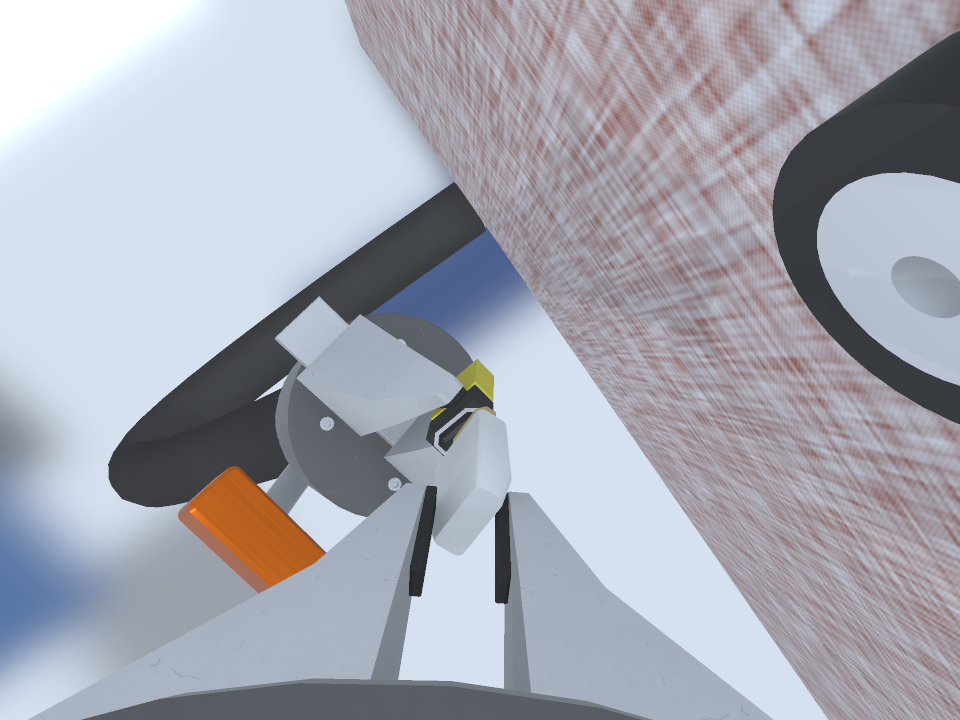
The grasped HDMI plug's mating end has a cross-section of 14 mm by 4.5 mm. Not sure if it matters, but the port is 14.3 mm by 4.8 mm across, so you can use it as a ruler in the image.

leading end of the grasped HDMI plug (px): (471, 428)
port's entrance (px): (459, 429)
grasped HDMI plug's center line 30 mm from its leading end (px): (469, 497)

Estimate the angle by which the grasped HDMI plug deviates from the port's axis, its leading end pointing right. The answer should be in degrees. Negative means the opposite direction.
-1

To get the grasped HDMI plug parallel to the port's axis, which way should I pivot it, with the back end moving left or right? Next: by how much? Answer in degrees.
left, 1°

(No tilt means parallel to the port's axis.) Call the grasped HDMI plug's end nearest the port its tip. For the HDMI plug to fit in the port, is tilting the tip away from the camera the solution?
No

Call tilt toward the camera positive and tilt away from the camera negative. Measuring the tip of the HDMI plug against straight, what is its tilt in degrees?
-2°

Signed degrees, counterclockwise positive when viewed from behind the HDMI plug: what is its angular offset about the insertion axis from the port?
+13

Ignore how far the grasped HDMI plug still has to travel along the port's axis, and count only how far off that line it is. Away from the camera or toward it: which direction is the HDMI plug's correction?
Away from the camera.
